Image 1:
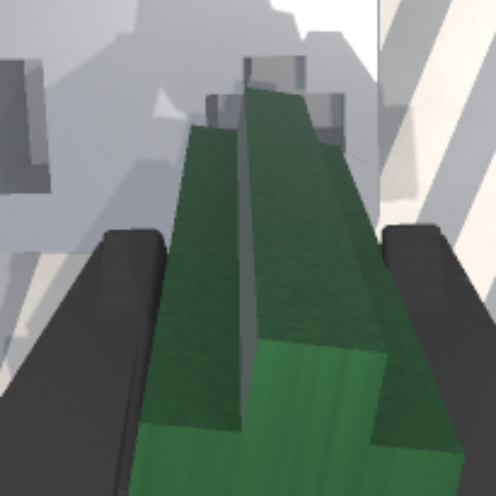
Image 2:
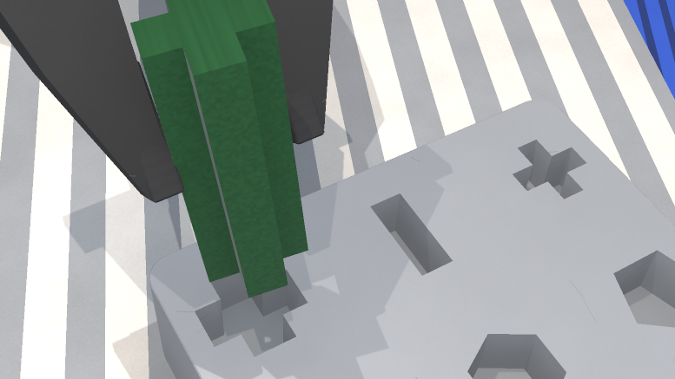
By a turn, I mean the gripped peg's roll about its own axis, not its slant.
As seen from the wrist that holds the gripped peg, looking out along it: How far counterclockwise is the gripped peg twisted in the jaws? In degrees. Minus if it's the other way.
-11

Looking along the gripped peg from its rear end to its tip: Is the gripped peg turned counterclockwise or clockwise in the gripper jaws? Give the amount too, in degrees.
11° clockwise
